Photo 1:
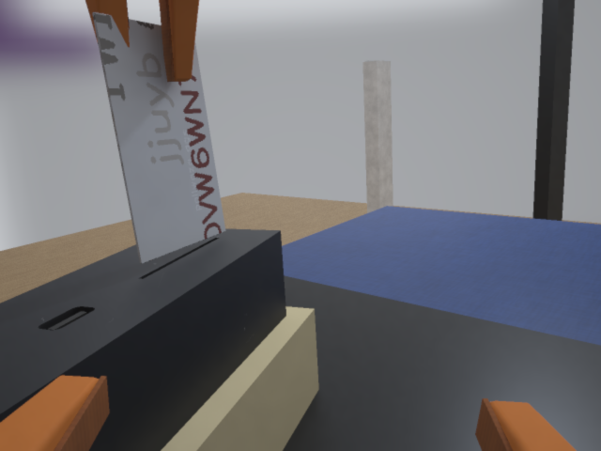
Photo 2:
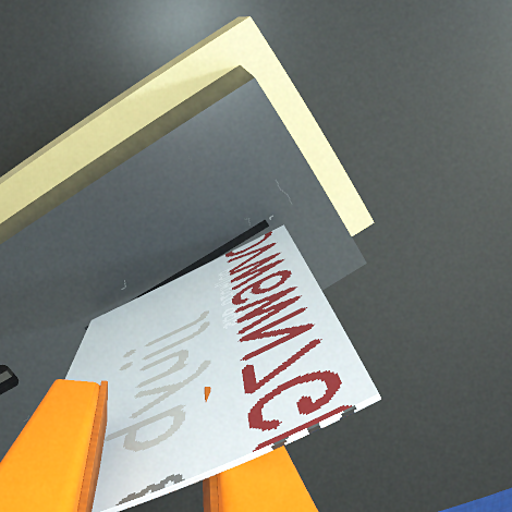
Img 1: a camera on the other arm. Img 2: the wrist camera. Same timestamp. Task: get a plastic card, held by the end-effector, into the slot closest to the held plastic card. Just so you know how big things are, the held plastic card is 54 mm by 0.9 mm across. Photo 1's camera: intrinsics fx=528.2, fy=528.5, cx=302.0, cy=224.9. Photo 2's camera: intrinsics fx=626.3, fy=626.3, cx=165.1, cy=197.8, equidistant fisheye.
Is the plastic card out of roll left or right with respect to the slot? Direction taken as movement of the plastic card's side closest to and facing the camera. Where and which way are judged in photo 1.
Left
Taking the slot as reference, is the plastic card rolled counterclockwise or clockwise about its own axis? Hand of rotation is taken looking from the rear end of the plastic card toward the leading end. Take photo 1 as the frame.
Clockwise
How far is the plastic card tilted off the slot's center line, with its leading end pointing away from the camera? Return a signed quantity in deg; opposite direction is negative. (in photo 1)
-5
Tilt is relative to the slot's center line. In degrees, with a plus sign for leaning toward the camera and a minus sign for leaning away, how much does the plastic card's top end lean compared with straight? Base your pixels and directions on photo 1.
-5°
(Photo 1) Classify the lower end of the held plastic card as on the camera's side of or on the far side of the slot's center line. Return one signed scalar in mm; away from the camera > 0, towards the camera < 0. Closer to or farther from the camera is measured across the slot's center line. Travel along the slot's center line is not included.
3.4
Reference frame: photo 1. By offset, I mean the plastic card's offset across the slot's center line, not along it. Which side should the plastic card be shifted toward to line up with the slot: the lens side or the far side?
the lens side
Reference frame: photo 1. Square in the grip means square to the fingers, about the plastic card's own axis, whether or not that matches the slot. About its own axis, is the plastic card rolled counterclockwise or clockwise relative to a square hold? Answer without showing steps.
Counterclockwise
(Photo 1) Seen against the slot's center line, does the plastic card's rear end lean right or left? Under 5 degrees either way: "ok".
ok
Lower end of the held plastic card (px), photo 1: (187, 245)
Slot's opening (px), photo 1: (183, 255)
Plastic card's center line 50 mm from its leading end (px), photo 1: (165, 120)
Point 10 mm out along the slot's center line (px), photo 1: (180, 231)
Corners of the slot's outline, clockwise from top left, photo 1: (138, 278), (214, 237), (219, 238), (143, 278)
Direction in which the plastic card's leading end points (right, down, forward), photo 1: [0.13, 0.98, 0.16]
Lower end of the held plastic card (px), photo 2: (186, 275)
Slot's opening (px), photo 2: (173, 279)
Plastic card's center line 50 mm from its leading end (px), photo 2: (179, 363)
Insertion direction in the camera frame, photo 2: [0.03, -0.28, 0.96]
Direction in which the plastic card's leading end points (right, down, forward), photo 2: [0.05, -0.18, 0.98]
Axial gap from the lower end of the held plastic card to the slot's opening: 2.9 mm
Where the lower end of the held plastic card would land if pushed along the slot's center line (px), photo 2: (186, 271)
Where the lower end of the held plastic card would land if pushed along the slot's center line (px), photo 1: (188, 252)
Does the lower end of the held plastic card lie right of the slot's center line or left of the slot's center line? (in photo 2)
Right
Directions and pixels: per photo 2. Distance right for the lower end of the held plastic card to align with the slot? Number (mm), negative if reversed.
-3.1
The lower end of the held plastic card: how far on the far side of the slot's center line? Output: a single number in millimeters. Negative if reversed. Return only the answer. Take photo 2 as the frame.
-2.4
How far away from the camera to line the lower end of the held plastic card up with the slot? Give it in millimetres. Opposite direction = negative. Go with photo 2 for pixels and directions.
2.4
